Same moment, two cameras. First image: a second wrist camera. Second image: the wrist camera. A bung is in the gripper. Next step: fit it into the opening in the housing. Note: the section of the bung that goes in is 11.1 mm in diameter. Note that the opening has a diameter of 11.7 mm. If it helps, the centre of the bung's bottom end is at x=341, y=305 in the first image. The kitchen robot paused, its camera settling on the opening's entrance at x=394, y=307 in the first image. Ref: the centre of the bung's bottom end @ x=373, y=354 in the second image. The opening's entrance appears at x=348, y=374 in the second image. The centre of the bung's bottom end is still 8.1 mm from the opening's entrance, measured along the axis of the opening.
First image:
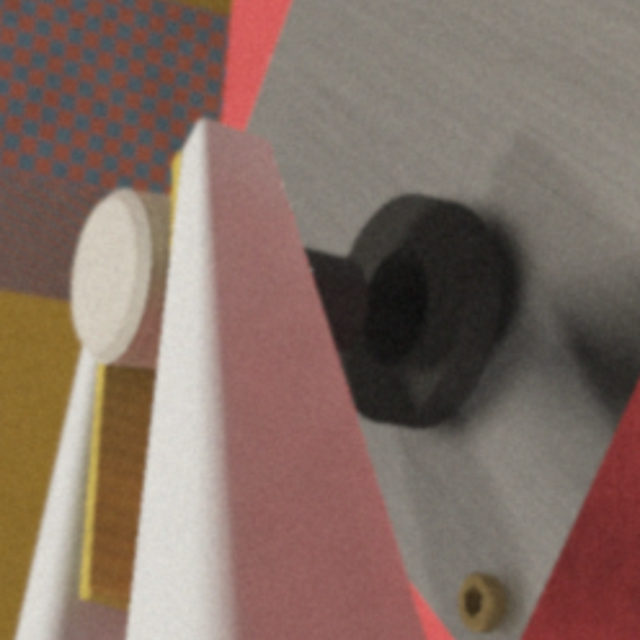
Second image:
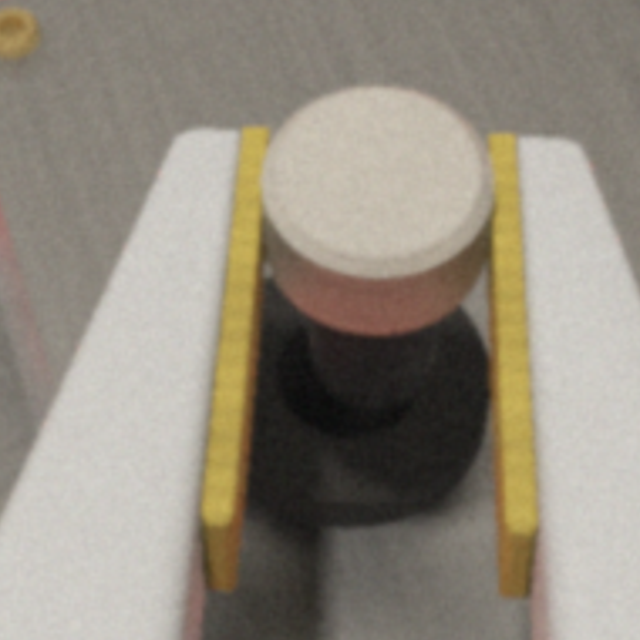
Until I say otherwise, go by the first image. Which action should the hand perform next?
Swing the bung's rear end 3 degrees toward the top of the picture, pivoting on its tip. Move the bung 0.8 mm toward the top of the picture and 3.5 mm to the far side. Then slide it straight in.
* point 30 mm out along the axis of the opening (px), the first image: x=119, y=253
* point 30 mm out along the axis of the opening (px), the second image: x=361, y=143
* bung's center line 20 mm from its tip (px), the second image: x=377, y=210
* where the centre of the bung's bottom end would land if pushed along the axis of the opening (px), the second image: x=369, y=409
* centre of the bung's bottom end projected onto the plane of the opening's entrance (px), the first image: x=412, y=319
